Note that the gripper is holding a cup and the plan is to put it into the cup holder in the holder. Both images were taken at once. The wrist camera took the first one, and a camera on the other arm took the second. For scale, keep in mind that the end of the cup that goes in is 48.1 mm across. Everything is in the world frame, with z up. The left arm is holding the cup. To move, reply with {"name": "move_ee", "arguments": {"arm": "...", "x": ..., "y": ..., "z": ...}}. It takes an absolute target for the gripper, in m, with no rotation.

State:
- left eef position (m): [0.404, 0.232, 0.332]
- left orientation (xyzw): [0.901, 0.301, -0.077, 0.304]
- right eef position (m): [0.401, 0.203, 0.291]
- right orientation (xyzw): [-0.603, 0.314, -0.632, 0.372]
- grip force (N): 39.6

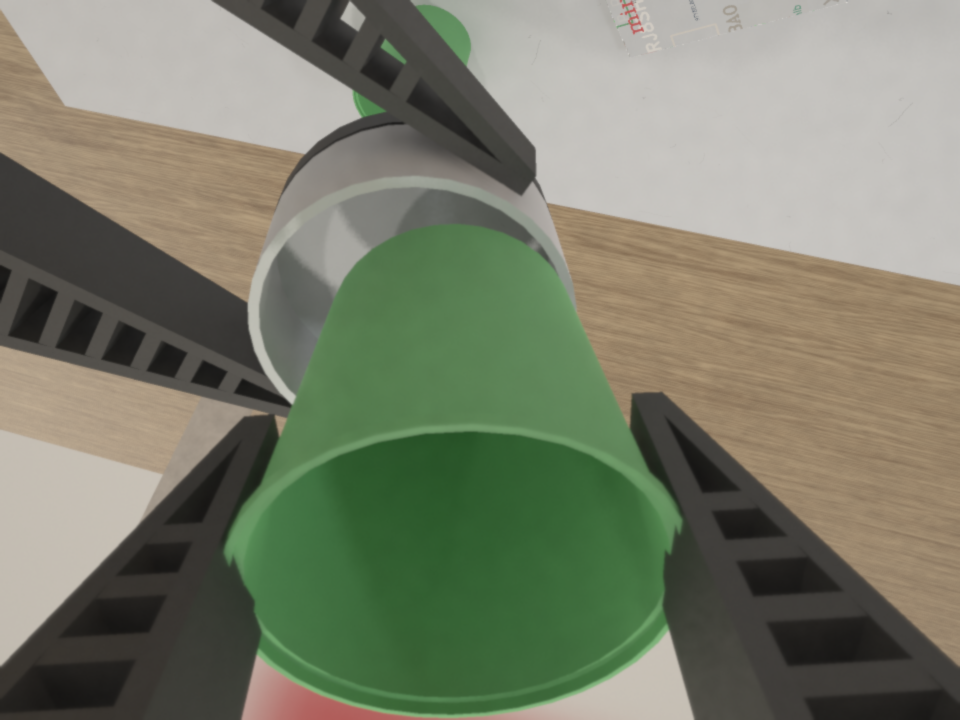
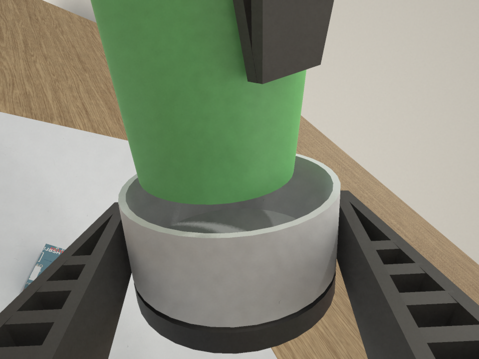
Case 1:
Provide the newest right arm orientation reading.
[-0.603, 0.314, -0.632, 0.372]
